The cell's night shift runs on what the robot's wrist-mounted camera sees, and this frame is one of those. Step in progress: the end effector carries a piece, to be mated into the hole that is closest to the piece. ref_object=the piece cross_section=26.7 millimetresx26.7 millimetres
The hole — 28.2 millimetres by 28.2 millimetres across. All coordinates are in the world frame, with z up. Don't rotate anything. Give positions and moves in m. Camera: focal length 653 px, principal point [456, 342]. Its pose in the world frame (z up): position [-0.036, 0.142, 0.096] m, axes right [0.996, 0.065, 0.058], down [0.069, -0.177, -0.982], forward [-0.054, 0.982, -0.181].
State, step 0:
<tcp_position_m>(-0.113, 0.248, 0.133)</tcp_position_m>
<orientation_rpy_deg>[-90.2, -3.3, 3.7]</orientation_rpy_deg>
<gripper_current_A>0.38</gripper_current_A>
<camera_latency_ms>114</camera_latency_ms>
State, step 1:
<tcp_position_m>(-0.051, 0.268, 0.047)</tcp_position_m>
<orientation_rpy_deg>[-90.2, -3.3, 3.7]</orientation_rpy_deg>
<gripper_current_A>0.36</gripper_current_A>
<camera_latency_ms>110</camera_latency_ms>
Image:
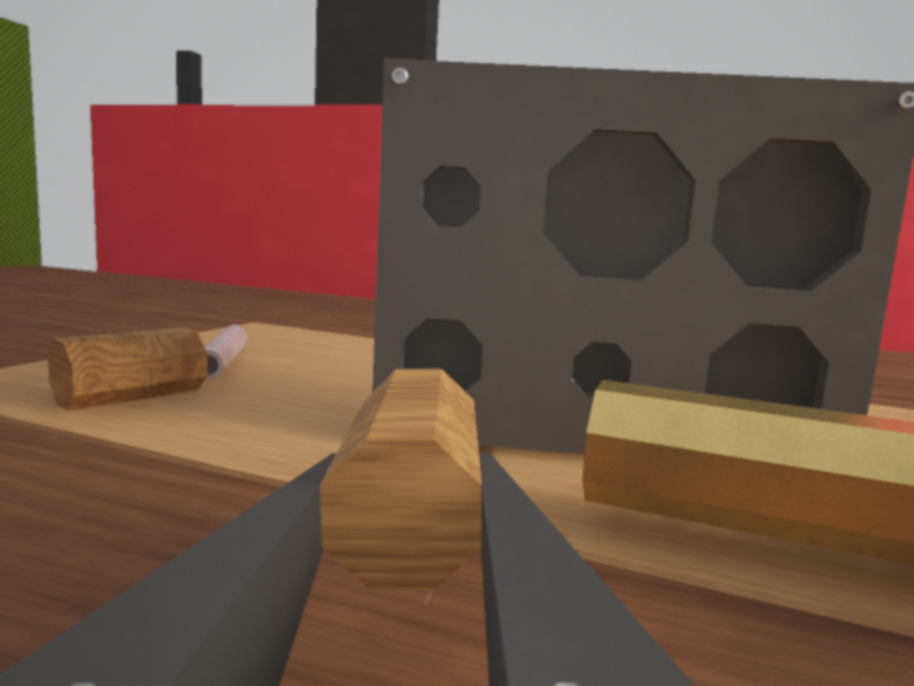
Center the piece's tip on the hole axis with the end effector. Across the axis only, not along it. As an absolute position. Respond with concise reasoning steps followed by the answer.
Now at (-0.051, 0.268, 0.047)
Move by (-0.001, 0.000, 0.002)
x: -0.051 - 0.001 = -0.052
y: 0.268 + 0.000 = 0.268
z: 0.047 + 0.002 = 0.049
So: (-0.052, 0.268, 0.049)
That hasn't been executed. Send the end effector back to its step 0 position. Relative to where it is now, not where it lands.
(-0.062, -0.020, 0.086)
